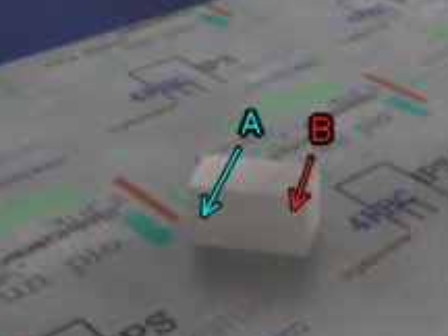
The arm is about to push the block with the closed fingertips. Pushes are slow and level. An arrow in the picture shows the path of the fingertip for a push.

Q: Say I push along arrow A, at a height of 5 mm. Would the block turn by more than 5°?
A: Yes.

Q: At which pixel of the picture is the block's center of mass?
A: [255, 204]

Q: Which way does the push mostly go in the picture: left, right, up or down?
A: down

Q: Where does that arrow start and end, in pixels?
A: From [238, 148] to [203, 215]
